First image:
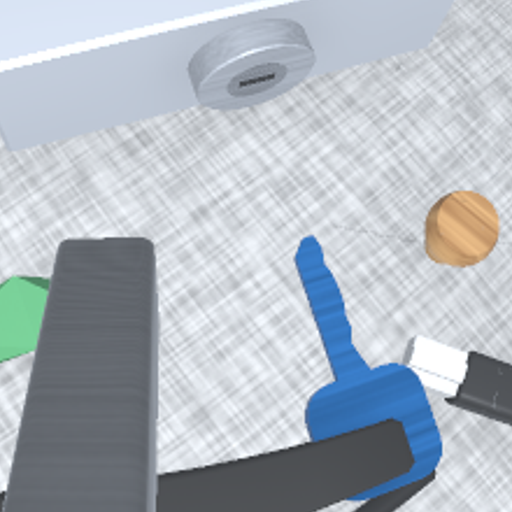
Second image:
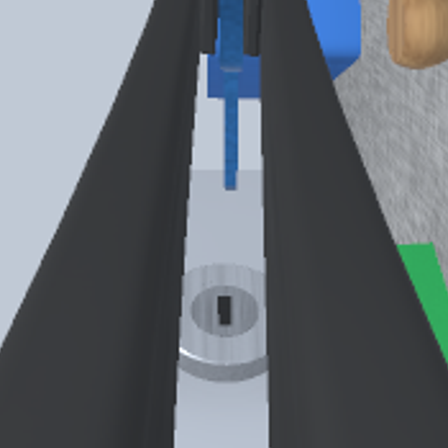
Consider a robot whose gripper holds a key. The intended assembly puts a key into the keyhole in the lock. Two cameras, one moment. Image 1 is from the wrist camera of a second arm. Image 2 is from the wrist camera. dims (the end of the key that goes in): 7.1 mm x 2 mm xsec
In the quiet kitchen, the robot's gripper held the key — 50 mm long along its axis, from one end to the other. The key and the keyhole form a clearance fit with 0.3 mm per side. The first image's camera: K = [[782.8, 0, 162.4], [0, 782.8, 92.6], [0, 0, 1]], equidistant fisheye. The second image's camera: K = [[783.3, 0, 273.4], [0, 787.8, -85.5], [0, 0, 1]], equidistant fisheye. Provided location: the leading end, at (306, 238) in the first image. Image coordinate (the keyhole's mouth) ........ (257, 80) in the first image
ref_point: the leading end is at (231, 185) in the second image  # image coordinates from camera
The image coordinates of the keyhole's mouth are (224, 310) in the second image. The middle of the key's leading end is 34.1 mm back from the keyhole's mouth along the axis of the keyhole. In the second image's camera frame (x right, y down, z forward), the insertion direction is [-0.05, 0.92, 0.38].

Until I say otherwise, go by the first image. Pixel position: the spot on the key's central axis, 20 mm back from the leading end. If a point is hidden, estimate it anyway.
(341, 337)
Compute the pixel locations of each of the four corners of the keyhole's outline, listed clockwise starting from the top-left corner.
(239, 81), (275, 72), (273, 78), (238, 87)
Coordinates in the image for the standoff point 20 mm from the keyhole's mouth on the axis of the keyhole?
(289, 168)
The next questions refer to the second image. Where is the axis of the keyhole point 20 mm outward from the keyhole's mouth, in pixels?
(226, 239)
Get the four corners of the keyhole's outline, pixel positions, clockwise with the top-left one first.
(217, 295), (231, 295), (232, 325), (218, 325)
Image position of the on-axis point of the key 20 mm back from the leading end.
(231, 85)
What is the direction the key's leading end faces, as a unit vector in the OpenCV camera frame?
[-0.03, 0.93, 0.38]
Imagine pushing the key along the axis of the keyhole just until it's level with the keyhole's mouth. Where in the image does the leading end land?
(227, 315)
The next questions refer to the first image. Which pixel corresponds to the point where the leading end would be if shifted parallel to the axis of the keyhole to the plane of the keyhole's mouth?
(250, 82)
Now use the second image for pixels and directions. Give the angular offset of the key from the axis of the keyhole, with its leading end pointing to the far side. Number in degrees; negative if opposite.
0
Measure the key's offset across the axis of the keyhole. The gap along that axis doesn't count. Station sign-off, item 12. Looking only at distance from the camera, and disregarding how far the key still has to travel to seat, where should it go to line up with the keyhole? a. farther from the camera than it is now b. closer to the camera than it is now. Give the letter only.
a
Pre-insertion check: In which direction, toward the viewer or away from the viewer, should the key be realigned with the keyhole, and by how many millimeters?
Away from the viewer, 1.3 mm
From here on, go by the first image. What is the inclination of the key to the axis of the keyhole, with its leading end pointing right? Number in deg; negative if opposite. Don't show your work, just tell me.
0
